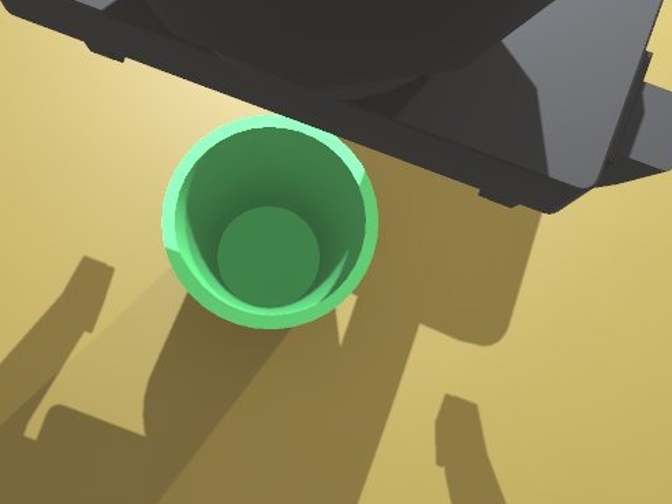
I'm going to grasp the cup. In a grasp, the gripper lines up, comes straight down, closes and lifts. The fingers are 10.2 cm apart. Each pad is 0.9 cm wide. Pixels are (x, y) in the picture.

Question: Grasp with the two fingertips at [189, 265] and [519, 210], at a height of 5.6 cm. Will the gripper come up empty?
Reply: Yes
